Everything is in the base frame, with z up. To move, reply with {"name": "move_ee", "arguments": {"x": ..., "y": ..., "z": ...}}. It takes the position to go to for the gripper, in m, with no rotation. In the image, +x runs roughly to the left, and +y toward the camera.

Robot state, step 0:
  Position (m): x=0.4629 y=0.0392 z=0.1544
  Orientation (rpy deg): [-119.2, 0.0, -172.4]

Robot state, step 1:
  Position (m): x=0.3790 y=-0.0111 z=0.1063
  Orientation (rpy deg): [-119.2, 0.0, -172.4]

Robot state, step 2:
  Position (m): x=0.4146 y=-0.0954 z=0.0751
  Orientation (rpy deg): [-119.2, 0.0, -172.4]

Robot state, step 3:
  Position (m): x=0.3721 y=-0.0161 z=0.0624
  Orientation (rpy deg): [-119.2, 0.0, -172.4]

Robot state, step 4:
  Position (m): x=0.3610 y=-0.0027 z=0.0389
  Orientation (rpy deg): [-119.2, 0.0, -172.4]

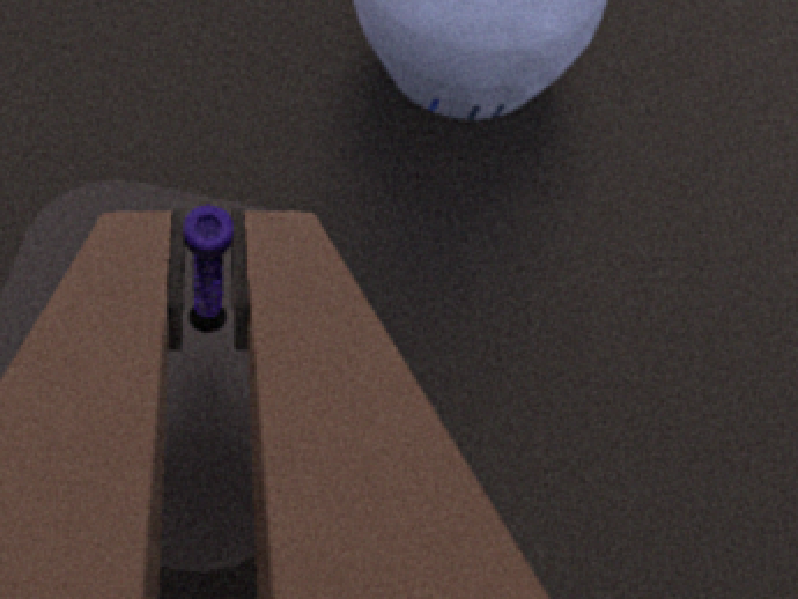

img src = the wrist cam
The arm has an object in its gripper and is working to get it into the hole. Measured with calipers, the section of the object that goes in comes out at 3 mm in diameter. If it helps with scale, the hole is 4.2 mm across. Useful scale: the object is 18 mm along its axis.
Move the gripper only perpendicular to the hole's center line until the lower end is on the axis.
{"name": "move_ee", "arguments": {"x": 0.3614, "y": -0.0055, "z": 0.0389}}
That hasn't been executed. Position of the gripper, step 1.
x=0.3790 y=-0.0111 z=0.1063
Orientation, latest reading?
[-119.2, 0.0, -172.4]
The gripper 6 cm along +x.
{"name": "move_ee", "arguments": {"x": 0.4210, "y": -0.0027, "z": 0.0389}}
